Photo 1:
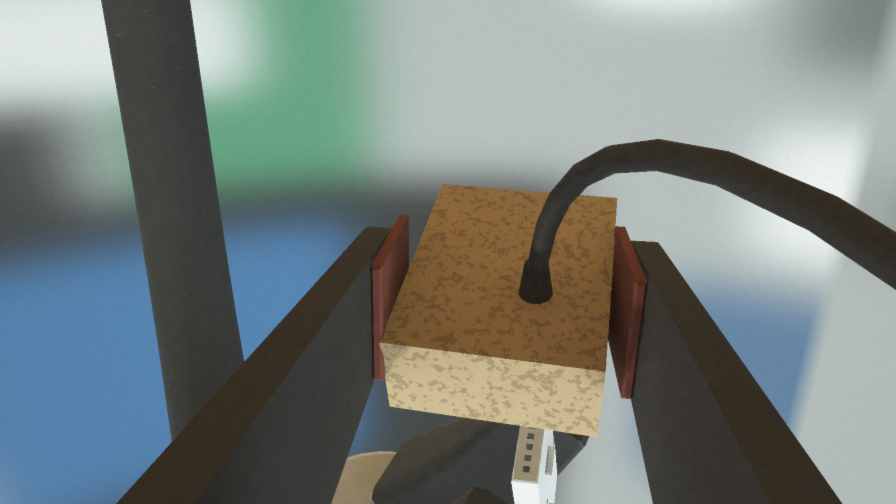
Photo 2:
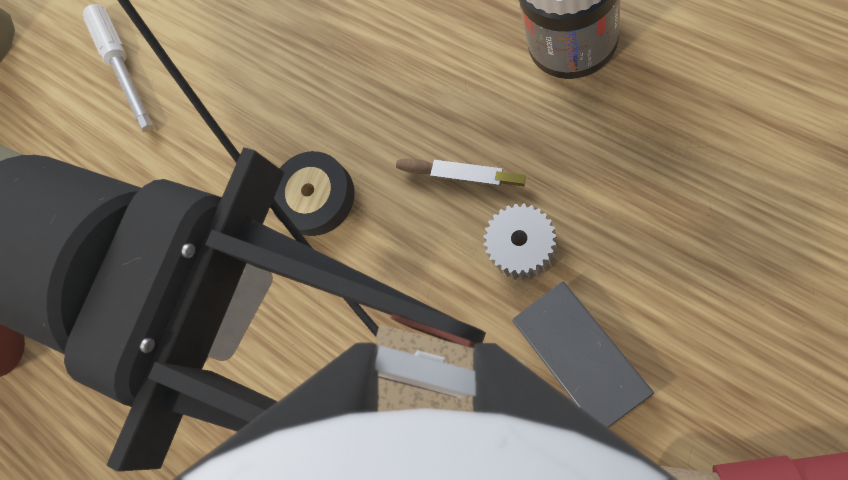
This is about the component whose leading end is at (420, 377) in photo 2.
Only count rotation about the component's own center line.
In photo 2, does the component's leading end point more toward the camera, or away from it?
away
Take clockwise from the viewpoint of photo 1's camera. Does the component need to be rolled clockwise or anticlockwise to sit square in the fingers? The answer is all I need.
clockwise
